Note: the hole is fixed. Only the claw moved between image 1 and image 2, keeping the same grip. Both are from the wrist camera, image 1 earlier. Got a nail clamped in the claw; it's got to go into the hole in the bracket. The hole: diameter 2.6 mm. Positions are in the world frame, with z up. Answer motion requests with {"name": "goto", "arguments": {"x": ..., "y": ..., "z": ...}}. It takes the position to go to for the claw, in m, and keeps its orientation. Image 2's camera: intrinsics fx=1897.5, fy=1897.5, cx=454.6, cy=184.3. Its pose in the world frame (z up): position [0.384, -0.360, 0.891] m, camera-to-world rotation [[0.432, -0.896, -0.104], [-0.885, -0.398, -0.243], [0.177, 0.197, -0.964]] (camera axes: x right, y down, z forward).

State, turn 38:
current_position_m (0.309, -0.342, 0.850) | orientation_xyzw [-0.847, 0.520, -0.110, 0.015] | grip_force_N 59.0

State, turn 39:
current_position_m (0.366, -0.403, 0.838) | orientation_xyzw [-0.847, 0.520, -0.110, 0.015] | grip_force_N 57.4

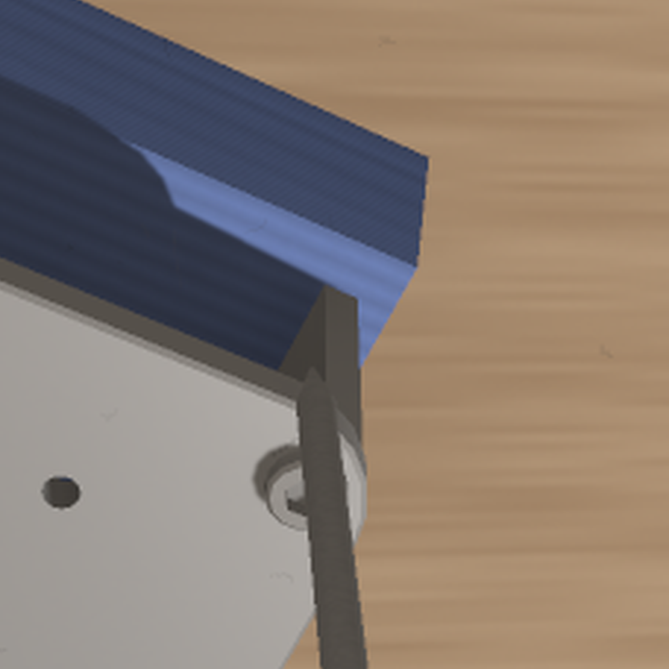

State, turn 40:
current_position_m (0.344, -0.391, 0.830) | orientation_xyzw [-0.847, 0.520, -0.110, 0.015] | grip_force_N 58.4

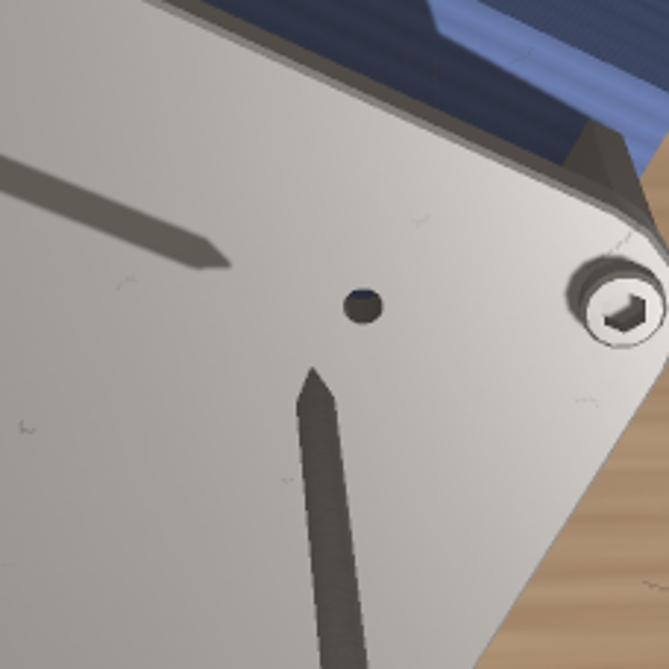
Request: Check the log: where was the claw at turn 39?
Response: (0.366, -0.403, 0.838)
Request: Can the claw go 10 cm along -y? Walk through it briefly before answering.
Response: Now at (0.344, -0.391, 0.830)
Move by (0.000, -0.100, 0.000)
x: 0.344 + 0.000 = 0.344
y: -0.391 - 0.100 = -0.491
z: 0.830 + 0.000 = 0.830
Answer: {"name": "goto", "arguments": {"x": 0.344, "y": -0.491, "z": 0.830}}
